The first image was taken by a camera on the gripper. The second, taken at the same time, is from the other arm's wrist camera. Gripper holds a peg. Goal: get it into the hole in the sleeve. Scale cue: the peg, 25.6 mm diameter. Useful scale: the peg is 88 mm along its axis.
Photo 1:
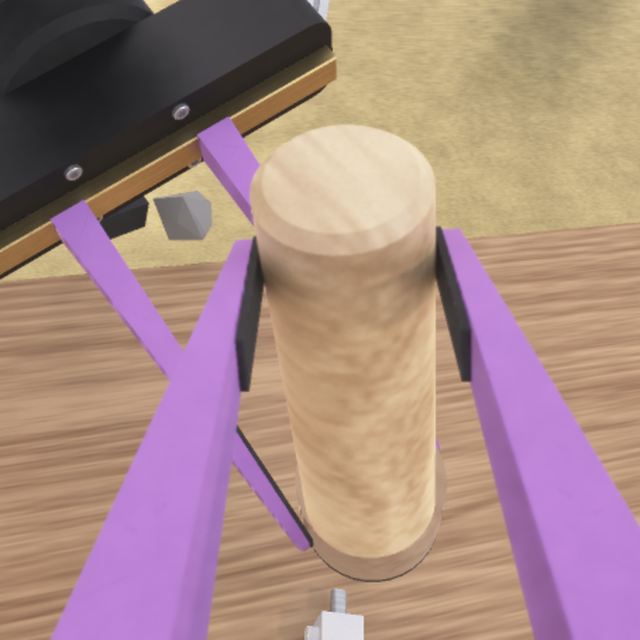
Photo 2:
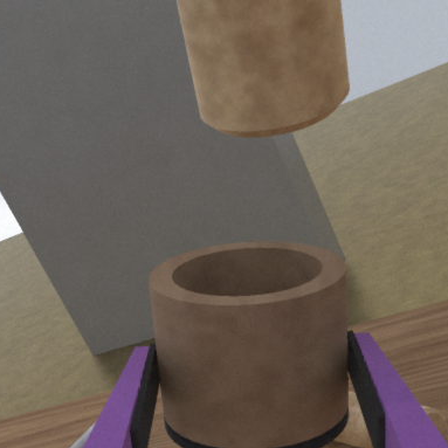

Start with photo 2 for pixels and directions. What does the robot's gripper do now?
Swing the peg's rear end 6 deg to the right and 13 deg further from the camera, pivoting on its tip. Move the peg 6 mm to the left and 9 mm nearer to the camera. Then guide it straight in.
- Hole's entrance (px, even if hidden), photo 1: [370, 479]
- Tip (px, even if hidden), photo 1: [370, 501]
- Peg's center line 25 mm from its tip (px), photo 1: [363, 432]
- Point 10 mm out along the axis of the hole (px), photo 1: [370, 467]
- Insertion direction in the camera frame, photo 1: [0.07, 0.49, 0.87]
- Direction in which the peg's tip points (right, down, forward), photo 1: [0.10, 0.69, 0.72]
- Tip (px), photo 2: [275, 110]
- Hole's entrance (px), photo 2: [246, 270]
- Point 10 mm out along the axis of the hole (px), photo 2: [243, 213]
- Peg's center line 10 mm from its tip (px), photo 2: [266, 52]
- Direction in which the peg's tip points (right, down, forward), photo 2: [0.20, 0.80, 0.57]
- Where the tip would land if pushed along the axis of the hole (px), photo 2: [282, 251]
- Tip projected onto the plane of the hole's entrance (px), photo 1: [370, 531]

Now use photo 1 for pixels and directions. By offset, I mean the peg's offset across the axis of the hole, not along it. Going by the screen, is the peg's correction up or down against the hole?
The correction is up on the screen.
